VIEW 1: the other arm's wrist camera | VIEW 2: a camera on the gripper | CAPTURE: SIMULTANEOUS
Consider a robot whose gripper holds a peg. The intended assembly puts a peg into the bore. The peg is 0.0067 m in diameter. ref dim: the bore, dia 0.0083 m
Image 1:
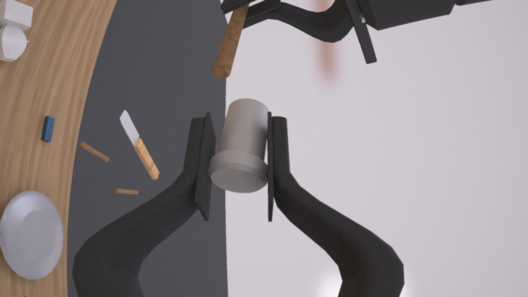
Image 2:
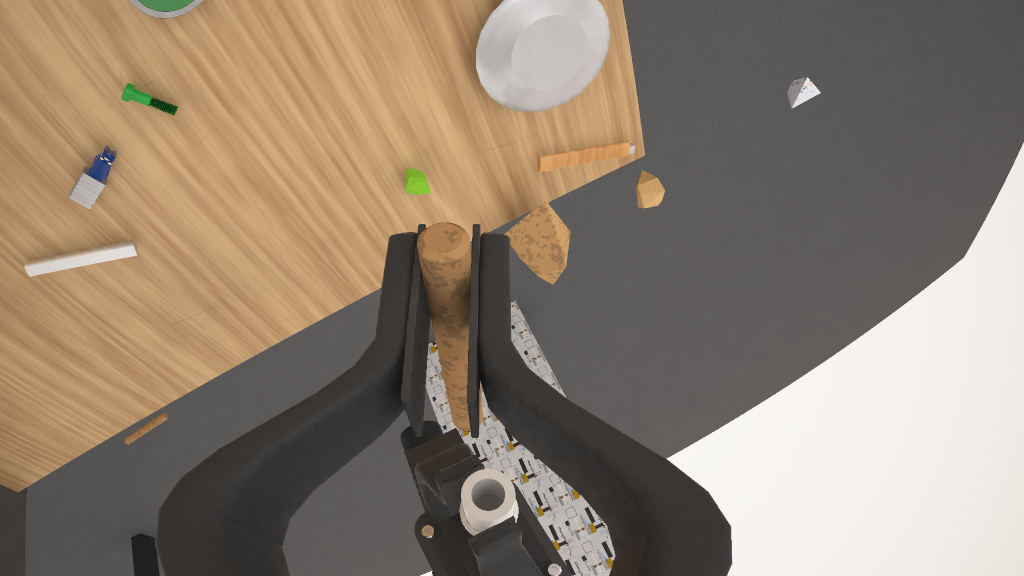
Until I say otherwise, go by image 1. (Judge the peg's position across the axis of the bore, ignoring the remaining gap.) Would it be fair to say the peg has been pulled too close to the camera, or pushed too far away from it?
pushed
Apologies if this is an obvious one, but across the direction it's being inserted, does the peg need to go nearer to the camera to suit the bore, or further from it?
nearer
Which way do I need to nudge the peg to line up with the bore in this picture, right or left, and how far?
Right, 12.2 mm
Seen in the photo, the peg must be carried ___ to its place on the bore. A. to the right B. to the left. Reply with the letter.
A
